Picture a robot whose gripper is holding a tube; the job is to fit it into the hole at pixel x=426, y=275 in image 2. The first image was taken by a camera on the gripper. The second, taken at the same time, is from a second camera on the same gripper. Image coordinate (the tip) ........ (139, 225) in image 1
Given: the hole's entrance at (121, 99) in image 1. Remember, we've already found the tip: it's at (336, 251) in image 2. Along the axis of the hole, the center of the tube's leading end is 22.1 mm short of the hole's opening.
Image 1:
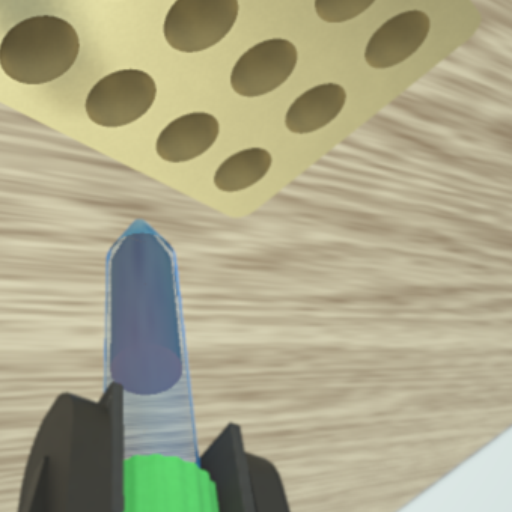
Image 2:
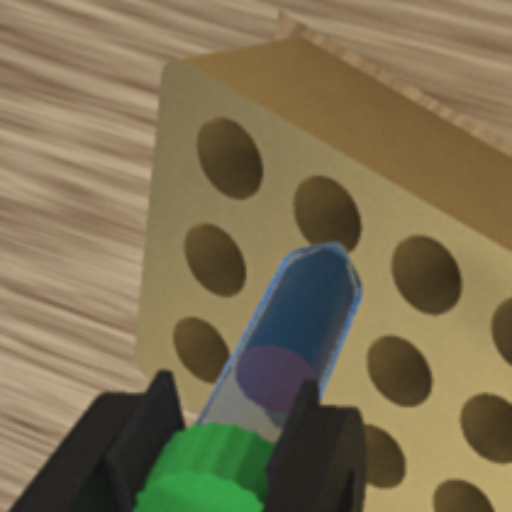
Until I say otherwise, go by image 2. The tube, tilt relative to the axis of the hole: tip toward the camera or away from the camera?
away

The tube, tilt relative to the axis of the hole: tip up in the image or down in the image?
up

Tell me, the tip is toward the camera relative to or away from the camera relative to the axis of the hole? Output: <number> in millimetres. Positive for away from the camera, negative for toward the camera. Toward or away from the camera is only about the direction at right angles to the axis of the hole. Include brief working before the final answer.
Image 2: tip at (336, 251), hole at (426, 275)
Image 1: tip at (139, 225), hole at (121, 99)
Let g be the gap along the axis, d the offset away from image 2's camera, and s the offset downward in image 2
s ≈ -9.2 mm
In image 2 it looks 9.7 mm out along the axis: 0.61 g + 0.79 d + 0.03 s = 9.7
In image 1 it looks -6.5 mm across the axis (right is positive): 0.97 d + 0.24 s = -6.5
Solving: g = 22.1 mm, d = -4.4 mm
So: -4.4
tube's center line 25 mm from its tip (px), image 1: (144, 322)
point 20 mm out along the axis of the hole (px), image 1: (157, 176)
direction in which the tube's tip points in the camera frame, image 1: [0.02, -0.57, 0.82]
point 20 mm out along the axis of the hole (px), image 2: (355, 313)
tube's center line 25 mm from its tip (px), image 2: (295, 339)
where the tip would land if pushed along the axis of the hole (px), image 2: (418, 214)
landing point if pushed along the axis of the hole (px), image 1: (103, 140)

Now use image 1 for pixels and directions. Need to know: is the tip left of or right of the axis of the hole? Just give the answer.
left

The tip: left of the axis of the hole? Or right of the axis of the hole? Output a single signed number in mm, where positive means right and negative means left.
-6.2
